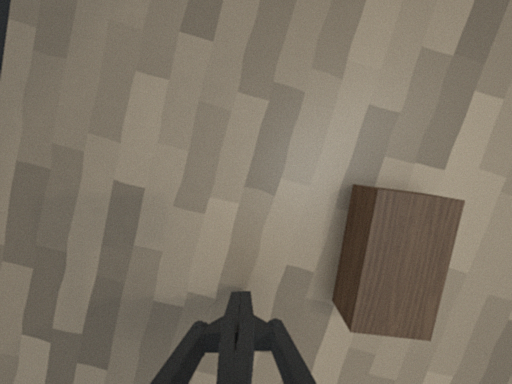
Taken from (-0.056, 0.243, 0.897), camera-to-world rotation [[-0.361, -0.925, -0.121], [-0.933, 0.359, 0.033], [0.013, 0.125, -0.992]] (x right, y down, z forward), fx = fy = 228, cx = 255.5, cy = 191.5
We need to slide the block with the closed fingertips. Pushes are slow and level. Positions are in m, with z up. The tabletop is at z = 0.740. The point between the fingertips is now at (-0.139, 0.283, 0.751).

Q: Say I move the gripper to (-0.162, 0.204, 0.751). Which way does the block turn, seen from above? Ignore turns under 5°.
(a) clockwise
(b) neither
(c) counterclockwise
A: c
